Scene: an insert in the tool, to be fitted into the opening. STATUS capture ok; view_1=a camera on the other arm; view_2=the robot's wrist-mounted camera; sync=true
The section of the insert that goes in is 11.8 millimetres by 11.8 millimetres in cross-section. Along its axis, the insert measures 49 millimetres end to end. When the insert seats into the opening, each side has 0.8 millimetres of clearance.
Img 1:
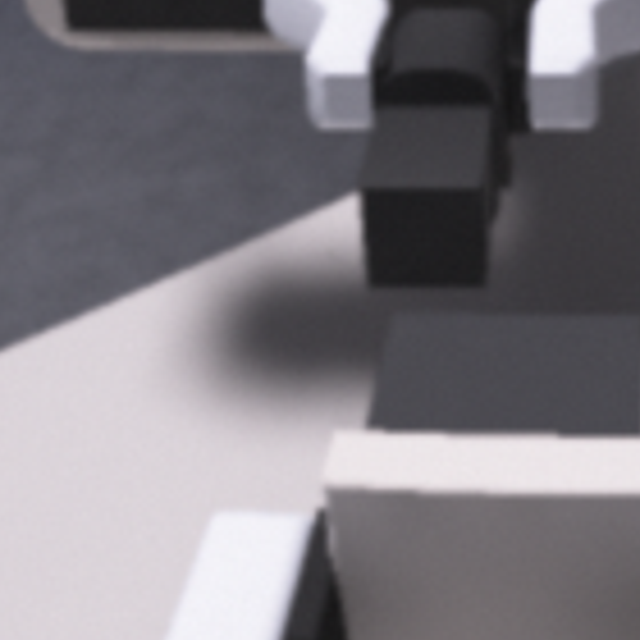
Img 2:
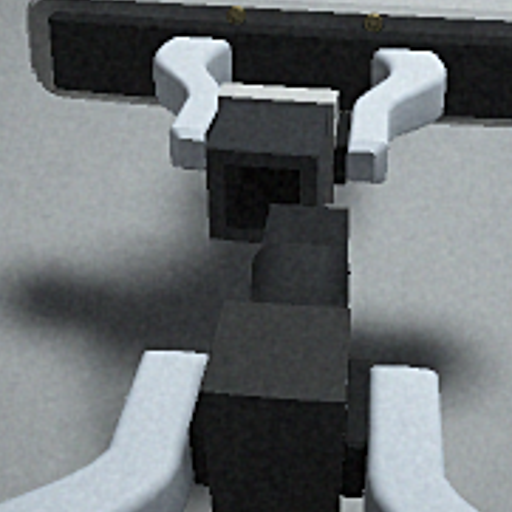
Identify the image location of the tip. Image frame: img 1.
(421, 239)
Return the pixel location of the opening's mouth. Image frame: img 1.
(521, 410)
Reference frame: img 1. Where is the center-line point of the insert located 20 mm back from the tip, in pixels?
(440, 144)
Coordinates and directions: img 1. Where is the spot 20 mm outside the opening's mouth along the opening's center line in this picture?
(532, 287)
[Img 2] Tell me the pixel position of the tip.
(309, 237)
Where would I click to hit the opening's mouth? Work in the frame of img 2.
(262, 199)
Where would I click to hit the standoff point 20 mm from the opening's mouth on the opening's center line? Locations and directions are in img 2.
(242, 265)
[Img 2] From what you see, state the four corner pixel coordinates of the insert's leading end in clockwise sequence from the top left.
(273, 203), (348, 208), (345, 268), (273, 264)
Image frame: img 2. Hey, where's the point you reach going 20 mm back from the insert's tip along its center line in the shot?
(298, 318)
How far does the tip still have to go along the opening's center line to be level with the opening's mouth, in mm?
19 mm
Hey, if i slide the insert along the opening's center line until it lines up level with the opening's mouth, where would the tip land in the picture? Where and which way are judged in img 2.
(321, 175)
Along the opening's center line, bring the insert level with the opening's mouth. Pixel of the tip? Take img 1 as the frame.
(393, 350)
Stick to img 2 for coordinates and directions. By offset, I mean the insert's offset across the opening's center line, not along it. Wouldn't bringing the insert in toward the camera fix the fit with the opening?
No
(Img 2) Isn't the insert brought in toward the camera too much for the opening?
Yes
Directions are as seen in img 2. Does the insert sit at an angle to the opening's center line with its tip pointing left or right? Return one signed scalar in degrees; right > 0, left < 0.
-1
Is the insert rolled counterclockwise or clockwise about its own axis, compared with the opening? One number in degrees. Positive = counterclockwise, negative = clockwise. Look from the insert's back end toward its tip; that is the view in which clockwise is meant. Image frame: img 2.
0
